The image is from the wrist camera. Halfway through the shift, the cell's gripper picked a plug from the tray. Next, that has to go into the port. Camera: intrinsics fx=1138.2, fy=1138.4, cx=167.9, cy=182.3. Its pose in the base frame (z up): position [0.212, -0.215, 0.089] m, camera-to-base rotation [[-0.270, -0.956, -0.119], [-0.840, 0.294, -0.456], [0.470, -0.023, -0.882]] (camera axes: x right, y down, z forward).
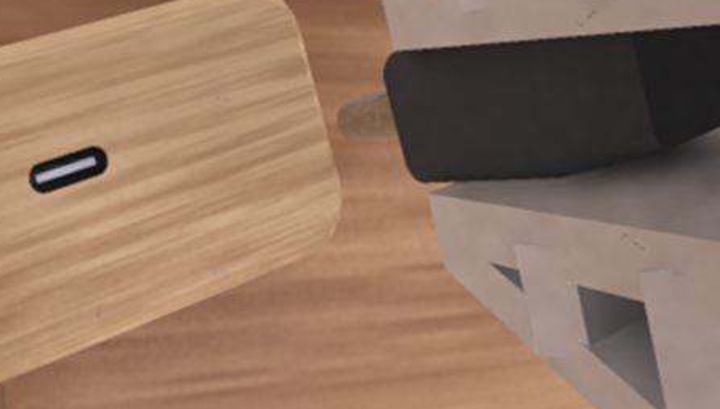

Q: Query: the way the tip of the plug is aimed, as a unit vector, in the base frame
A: [-0.01, 0.00, -1.00]

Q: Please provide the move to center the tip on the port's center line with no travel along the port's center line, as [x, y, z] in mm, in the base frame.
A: [-1.3, 4.4, 0.0]

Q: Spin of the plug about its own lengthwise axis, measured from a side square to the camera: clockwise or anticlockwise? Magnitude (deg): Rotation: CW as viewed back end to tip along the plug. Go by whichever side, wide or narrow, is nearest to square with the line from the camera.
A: anticlockwise, 9.4°

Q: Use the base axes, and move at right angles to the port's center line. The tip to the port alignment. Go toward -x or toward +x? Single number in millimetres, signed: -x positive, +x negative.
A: 1.3

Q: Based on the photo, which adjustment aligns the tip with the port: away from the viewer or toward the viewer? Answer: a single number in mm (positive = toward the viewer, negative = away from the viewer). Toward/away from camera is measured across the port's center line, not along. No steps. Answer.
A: 4.1

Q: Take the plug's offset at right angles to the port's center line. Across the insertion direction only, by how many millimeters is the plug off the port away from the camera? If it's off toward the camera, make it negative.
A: +4.1 mm

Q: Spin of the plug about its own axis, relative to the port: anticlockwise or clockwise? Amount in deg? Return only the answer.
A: 0.0°
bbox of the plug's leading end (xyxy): [334, 81, 429, 139]
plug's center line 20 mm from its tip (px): [627, 77]
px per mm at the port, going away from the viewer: 9.2
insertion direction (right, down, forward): [-0.47, 0.02, 0.88]
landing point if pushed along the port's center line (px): [103, 144]
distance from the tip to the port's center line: 4.6 mm
